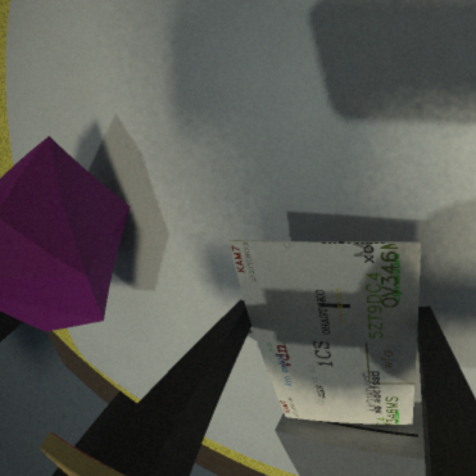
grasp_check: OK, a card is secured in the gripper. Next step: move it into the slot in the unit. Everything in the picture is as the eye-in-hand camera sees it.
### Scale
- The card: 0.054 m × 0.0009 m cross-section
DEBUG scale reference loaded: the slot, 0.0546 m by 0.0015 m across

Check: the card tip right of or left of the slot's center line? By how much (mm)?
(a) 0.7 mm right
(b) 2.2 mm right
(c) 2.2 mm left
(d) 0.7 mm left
c
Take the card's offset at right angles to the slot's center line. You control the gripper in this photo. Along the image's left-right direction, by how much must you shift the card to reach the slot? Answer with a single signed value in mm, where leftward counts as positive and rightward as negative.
-2.2 mm
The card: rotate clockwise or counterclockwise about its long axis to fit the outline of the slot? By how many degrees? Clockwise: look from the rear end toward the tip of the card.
clockwise, 9°
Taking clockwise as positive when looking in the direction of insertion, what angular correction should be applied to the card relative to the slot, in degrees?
9°
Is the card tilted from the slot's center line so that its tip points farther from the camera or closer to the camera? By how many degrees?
0°
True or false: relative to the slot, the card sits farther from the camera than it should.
True
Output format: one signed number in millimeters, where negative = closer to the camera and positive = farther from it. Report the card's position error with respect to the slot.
1.3
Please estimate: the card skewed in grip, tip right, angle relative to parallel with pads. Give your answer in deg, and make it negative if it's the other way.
0
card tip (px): (347, 422)
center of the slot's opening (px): (353, 426)
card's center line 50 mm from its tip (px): (332, 340)
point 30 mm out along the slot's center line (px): (346, 385)
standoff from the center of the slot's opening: 2.4 mm
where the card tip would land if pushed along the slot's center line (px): (348, 425)
